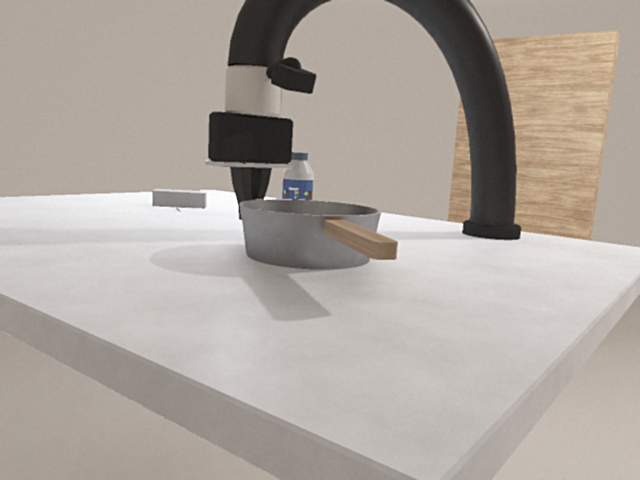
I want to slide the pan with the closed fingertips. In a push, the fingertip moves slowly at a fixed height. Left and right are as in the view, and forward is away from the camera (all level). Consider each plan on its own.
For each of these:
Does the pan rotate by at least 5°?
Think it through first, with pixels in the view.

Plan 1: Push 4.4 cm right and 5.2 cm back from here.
Center of mass: (311, 239)
Path: (249, 220) to (279, 228)
The line of the push goes through the center of mass.
That leaves almost no lever to turn it.
Answer: No.

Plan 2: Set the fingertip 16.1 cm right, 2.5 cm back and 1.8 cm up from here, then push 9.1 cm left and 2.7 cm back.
Center of mass: (311, 239)
Path: (375, 215) to (302, 214)
Looking along the push, its line passes 4.8 cm right of the center of mass.
Pushing on the right turns it counterclockwise.
Answer: Yes.

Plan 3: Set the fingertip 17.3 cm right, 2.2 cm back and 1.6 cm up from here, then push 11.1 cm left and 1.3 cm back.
Center of mass: (311, 239)
Path: (385, 218) to (296, 214)
Looking along the push, its line passes 6.4 cm right of the center of mass.
Pushing on the right turns it counterclockwise.
Answer: Yes.
